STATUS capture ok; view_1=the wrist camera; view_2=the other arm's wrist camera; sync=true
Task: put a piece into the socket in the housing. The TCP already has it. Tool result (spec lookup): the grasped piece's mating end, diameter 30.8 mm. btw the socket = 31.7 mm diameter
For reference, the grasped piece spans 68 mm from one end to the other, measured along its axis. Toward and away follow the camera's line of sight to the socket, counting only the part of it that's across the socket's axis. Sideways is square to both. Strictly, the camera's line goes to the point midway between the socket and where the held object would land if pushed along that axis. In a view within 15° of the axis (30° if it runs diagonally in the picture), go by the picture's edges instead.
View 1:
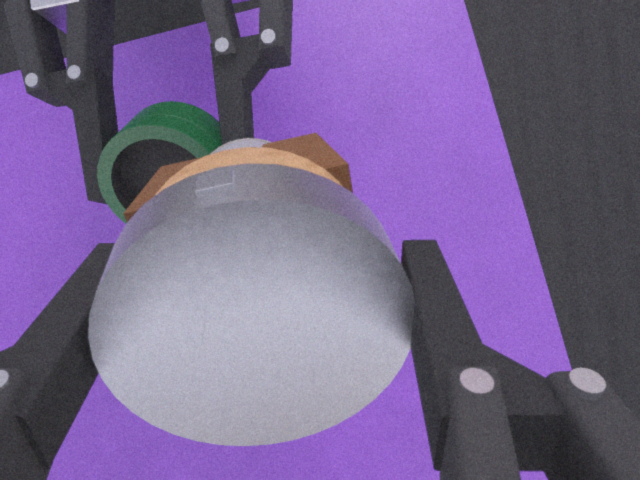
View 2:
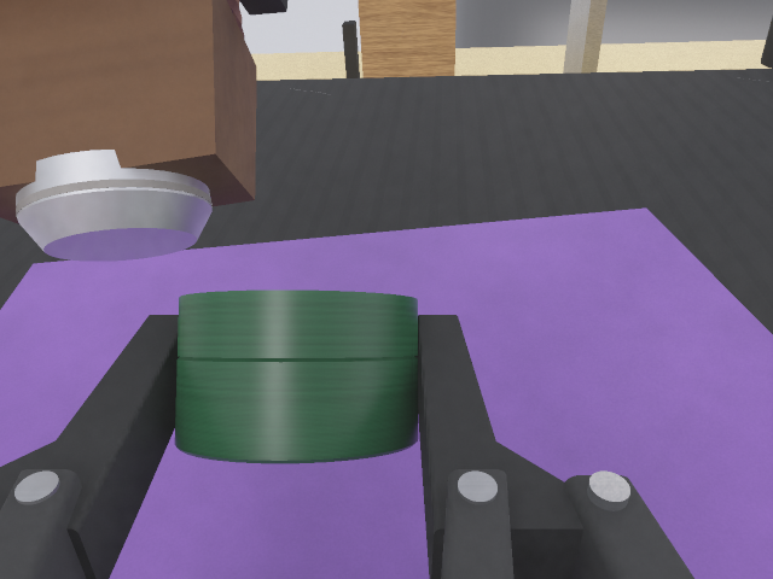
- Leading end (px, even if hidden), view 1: [251, 182]
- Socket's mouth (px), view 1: [161, 186]
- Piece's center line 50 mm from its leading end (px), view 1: [256, 283]
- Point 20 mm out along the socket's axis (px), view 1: [141, 217]
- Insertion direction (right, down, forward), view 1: [0.02, -0.54, 0.84]
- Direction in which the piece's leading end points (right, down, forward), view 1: [-0.14, -0.52, 0.84]
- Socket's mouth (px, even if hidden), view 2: [301, 300]
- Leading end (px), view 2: [123, 246]
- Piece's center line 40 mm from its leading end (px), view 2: [99, 29]
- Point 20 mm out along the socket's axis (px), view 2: [303, 186]
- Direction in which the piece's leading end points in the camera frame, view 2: [0.16, 0.98, -0.11]
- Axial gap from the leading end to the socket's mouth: 9.3 mm
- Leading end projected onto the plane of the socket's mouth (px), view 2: [121, 299]
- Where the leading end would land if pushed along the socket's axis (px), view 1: [255, 168]

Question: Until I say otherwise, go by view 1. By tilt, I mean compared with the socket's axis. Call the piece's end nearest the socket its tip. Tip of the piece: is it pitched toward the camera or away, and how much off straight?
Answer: Away, 5°

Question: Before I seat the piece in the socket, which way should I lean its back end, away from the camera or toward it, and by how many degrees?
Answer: Away from the camera, by 5 degrees.

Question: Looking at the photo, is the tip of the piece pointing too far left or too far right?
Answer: It's pointing too far left.

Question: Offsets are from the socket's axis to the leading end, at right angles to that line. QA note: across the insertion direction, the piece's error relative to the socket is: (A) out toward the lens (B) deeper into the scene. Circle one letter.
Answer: A

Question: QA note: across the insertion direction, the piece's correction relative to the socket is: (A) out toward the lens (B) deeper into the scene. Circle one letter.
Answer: B

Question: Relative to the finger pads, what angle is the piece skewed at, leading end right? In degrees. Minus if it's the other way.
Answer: -9
